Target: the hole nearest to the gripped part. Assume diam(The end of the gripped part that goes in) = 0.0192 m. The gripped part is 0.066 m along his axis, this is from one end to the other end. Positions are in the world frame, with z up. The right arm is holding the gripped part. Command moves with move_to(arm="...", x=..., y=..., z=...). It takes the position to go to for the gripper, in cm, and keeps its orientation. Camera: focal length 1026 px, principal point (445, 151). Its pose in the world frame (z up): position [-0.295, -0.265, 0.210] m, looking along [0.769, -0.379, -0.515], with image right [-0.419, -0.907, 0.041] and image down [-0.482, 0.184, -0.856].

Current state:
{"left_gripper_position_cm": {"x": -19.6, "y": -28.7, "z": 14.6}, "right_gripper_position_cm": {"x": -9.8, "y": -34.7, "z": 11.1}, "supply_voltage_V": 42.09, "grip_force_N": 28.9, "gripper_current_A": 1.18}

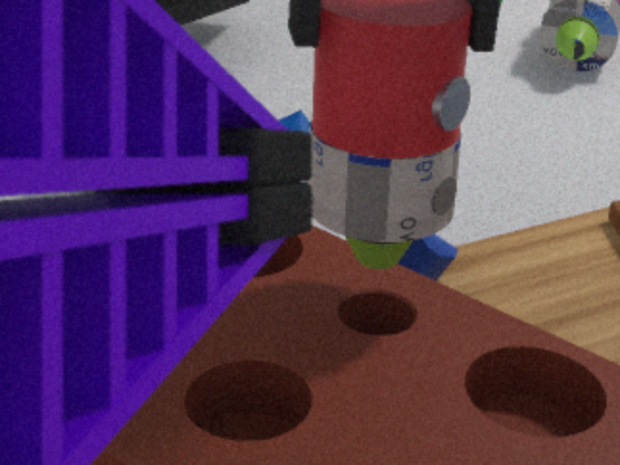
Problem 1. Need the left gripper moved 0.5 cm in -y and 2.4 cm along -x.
move_to(arm="left", x=-22.0, y=-29.2, z=14.6)
